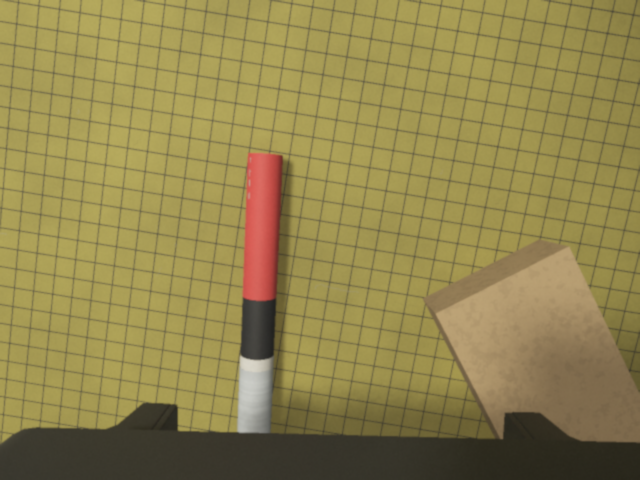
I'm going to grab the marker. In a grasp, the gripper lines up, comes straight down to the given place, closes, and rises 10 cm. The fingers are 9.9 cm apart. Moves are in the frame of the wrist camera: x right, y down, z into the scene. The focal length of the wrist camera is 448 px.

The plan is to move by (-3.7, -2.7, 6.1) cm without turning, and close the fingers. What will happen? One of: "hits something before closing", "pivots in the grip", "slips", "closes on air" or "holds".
closes on air
